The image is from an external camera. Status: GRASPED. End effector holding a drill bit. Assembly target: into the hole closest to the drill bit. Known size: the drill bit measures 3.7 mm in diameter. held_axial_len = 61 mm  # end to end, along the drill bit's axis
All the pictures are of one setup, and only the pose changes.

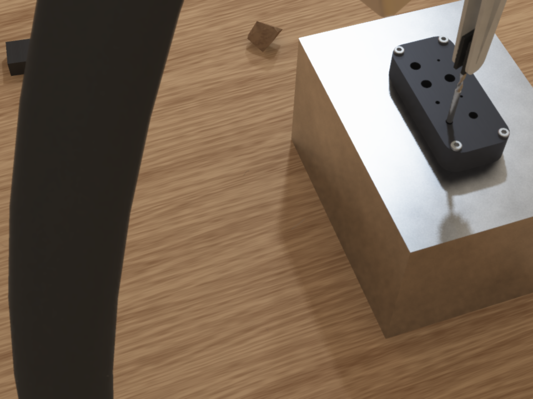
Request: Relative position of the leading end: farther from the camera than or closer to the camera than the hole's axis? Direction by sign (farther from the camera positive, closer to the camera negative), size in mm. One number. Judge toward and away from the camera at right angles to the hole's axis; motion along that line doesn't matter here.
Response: 0.0
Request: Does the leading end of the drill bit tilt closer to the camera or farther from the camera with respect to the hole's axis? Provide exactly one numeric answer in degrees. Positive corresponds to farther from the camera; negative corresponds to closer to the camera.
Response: 0.0
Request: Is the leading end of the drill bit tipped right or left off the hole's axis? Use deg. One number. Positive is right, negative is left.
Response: 0.0
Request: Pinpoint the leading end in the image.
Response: (449, 121)

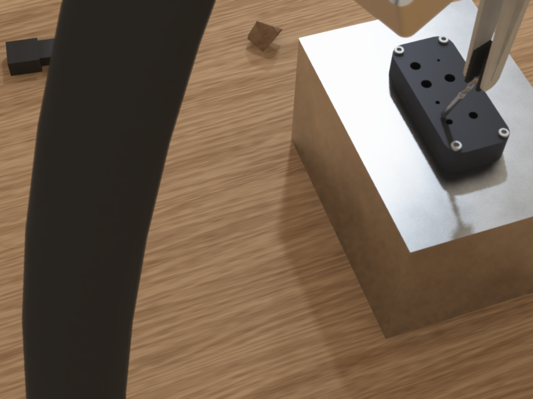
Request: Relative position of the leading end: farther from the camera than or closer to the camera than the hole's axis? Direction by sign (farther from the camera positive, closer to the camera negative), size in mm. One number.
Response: +2.8
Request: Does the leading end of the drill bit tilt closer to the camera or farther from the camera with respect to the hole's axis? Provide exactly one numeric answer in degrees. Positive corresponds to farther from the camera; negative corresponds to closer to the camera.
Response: +11.6
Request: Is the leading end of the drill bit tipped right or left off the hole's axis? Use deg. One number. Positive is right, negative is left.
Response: -14.9
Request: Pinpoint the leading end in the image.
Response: (443, 114)

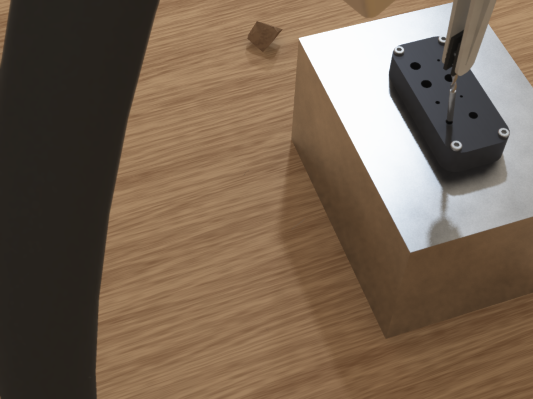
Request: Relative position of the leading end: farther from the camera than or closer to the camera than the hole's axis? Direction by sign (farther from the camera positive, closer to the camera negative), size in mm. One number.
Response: 0.0
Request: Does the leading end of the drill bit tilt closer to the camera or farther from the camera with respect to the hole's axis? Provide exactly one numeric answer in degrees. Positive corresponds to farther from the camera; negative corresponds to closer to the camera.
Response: +5.2
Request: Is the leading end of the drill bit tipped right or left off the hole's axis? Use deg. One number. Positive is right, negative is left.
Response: +6.1
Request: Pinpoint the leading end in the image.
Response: (449, 119)

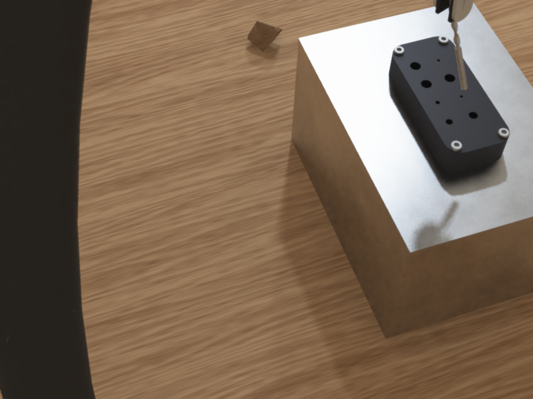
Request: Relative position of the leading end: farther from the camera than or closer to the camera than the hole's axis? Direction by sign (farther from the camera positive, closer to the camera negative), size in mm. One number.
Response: -0.4
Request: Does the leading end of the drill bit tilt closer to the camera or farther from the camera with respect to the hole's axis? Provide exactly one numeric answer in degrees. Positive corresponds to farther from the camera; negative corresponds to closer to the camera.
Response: -14.2
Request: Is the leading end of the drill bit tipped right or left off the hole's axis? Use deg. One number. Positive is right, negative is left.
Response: +21.7
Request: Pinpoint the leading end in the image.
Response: (464, 89)

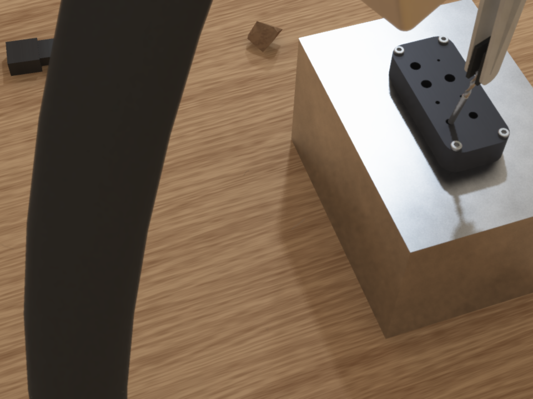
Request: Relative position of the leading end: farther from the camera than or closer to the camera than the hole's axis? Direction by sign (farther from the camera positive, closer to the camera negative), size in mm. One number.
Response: -0.5
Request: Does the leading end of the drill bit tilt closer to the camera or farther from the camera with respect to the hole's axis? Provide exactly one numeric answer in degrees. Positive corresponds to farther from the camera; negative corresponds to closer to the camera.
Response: +3.9
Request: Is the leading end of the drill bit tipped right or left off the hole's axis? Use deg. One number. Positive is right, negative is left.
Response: -8.3
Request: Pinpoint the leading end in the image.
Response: (450, 122)

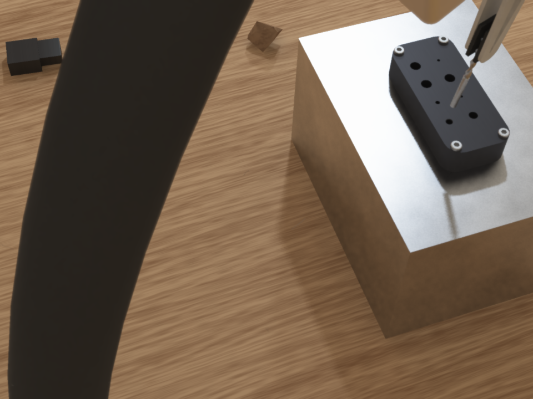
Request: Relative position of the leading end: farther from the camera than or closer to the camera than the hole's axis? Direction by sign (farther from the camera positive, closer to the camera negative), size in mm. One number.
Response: -5.0
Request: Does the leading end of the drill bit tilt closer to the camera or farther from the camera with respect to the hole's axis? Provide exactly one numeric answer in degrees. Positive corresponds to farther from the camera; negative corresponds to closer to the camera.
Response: +3.1
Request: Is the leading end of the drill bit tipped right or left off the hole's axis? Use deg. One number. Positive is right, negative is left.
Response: -5.9
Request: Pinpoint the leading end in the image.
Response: (452, 105)

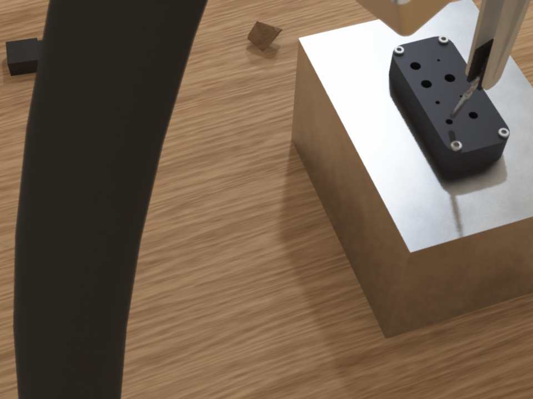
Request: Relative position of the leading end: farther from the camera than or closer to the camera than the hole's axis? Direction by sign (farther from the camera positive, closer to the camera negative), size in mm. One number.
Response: -1.5
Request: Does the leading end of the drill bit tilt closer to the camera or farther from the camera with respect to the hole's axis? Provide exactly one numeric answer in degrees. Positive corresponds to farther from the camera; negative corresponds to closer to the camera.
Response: +13.0
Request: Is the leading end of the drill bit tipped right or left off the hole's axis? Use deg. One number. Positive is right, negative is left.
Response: -9.4
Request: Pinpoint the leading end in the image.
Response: (452, 116)

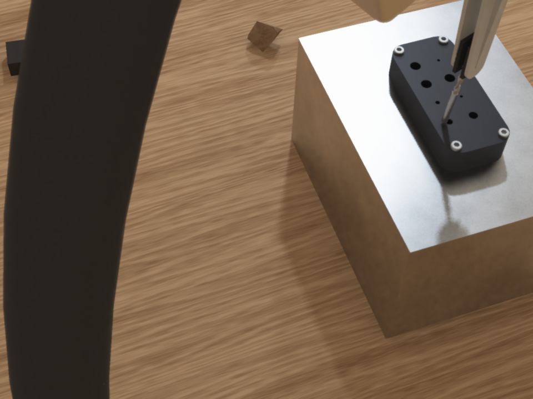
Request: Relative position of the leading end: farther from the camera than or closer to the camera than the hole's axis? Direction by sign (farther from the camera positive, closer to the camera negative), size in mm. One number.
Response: -2.1
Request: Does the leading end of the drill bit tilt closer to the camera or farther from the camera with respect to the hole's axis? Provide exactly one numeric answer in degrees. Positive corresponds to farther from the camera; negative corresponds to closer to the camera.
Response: +2.1
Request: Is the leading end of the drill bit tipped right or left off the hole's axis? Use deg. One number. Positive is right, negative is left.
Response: -3.3
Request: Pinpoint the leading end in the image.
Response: (444, 121)
